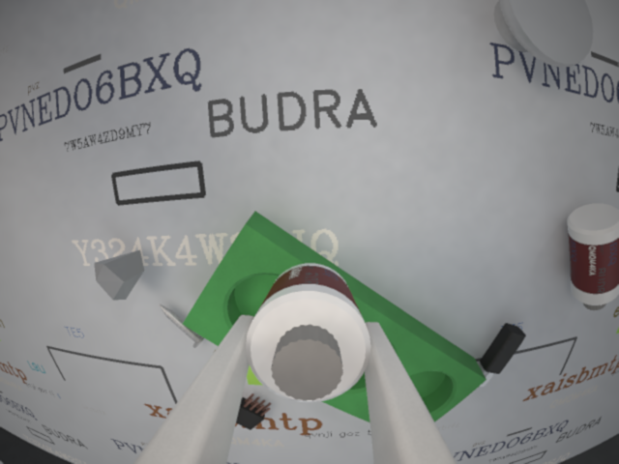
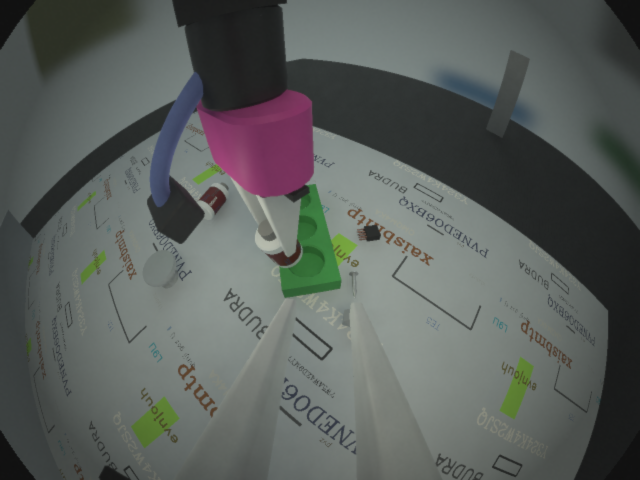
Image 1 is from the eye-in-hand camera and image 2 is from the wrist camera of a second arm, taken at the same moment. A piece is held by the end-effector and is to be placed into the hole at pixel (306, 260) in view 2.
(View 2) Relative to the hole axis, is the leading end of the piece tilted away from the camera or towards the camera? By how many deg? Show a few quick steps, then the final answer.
Leading end at (287, 253)
50 mm back along its center line: (273, 235)
If it were straight, that would be at (282, 228)
The difference has a component of 4.5 px towards the camera
At about 0.69 px/mm, that's 4.5 / 0.69 = 6.5 mm
Its rear end leans asin(6.5 / 50) = 7° that way, so its leading end points away from the camera
=> away, 7°
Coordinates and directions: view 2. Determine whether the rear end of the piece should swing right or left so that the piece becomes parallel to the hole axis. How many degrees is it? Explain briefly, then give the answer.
Leading end at (287, 253)
50 mm back along its center line: (273, 235)
If it were straight, that would be at (282, 228)
The difference has a component of 9.9 px left
At about 0.9 px/mm, that's 9.9 / 0.9 = 11.0 mm
Its rear end leans asin(11.0 / 50) = 13° that way, so its leading end points right
=> right, 13°
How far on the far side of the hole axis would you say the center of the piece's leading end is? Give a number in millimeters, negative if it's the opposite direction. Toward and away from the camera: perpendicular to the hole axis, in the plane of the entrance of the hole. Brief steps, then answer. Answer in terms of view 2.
View 2: leading end at (287, 253), hole at (306, 260)
View 1: leading end at (310, 303), hole at (269, 316)
Let g be the gap along the axis, d the offset away from view 2's camera, and s the offset to the right in view 2
s ≈ -22.0 mm
In view 2 it looks 11.1 mm out along the axis: 0.53 g + 0.84 d + 0.06 s = 11.1
In view 1 it looks 17.6 mm across the axis (right is positive): 0.94 d - 0.33 s = 17.6
Solving: g = 6.0 mm, d = 11.0 mm
=> 11.0
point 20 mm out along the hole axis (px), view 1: (263, 338)
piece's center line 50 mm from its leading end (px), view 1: (308, 344)
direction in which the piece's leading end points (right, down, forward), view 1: [0.03, -0.07, 1.00]
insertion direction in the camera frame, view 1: [0.05, -0.33, 0.94]
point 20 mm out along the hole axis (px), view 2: (305, 251)
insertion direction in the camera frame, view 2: [0.02, 0.60, 0.80]
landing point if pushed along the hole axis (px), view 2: (288, 256)
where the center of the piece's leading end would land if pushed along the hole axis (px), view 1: (310, 297)
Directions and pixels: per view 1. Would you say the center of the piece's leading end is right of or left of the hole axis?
right
